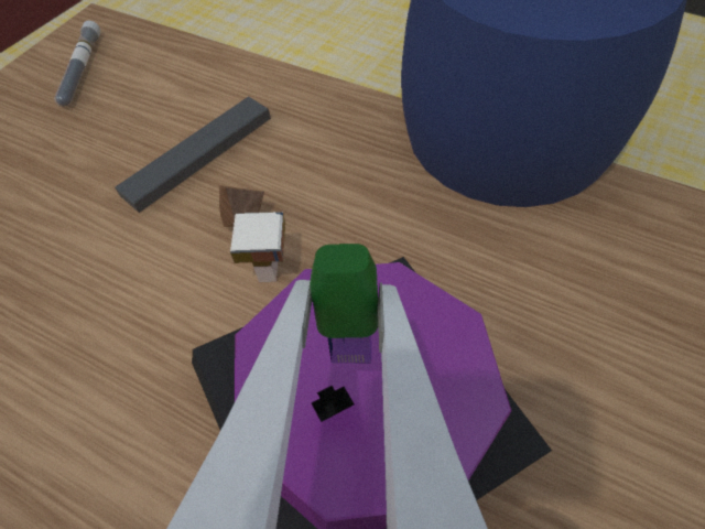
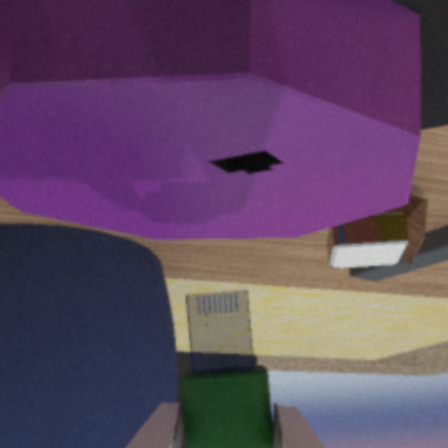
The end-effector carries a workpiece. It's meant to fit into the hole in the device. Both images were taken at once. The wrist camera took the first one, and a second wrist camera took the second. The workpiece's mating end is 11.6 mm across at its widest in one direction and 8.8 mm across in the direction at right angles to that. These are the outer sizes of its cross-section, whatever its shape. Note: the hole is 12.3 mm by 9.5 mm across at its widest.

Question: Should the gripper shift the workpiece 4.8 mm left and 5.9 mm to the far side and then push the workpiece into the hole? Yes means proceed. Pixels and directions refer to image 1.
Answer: No. That move goes the wrong way. Tilt the workpiece's rear end 7° right and 11° to the near side, pivoting on its tip. Turn it 32° counterclockwise, as seen from its rear end. Shift the workpiece 4.8 mm left and 5.9 mm to the near side. Then guide it straight in.
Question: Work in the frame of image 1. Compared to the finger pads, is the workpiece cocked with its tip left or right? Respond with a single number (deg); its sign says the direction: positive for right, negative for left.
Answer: +7
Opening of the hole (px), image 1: (332, 403)
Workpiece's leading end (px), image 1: (351, 354)
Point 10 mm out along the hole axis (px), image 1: (333, 391)
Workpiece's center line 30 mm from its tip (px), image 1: (344, 280)
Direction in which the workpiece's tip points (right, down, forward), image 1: [0.07, 0.74, 0.67]
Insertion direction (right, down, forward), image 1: [-0.05, 0.59, 0.80]
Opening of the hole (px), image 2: (246, 162)
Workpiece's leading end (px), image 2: (216, 292)
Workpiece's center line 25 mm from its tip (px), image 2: (228, 422)
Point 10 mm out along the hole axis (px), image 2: (244, 213)
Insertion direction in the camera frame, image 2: [0.03, -0.99, 0.15]
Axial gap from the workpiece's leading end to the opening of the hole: 23.8 mm
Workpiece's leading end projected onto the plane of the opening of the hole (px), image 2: (220, 172)
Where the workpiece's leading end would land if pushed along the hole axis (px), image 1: (348, 387)
